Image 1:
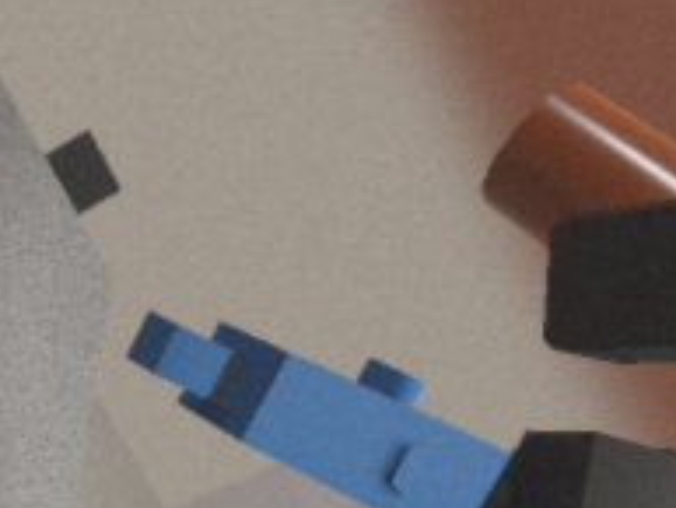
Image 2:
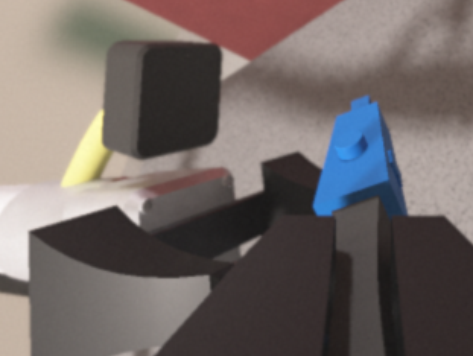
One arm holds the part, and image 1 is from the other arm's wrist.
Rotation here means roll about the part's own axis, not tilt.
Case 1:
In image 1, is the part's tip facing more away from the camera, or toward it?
Toward
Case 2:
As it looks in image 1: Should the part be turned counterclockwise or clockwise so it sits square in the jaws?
Counterclockwise
